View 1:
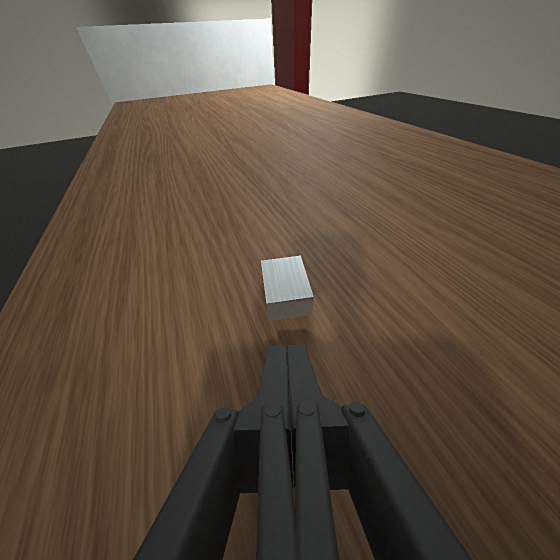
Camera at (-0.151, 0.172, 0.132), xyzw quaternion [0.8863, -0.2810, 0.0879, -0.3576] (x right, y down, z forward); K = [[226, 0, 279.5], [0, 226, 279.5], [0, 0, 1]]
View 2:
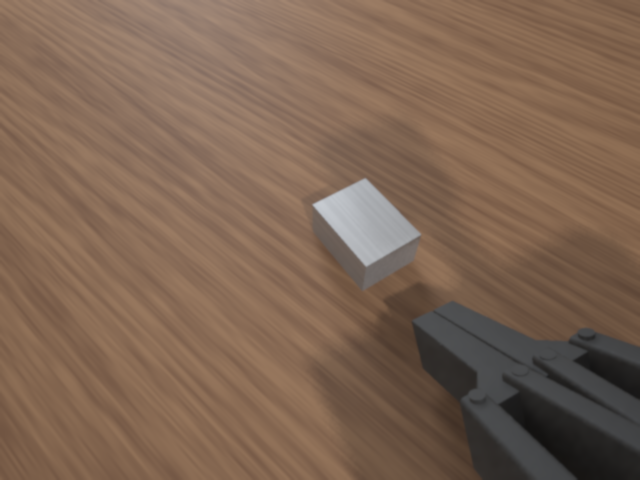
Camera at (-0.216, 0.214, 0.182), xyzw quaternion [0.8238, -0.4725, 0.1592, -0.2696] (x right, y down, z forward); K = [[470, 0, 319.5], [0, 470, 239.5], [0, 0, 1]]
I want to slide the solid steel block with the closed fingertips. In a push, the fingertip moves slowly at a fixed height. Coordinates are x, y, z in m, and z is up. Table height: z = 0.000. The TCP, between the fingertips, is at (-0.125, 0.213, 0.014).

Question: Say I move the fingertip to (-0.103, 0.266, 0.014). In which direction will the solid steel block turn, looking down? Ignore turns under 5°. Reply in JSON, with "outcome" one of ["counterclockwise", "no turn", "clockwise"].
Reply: {"outcome": "clockwise"}
